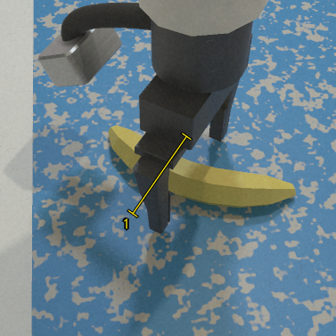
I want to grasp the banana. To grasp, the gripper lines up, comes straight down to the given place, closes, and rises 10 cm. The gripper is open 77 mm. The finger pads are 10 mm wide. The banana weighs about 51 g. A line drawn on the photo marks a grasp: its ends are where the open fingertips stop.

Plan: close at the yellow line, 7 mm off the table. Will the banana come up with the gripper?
Yes.
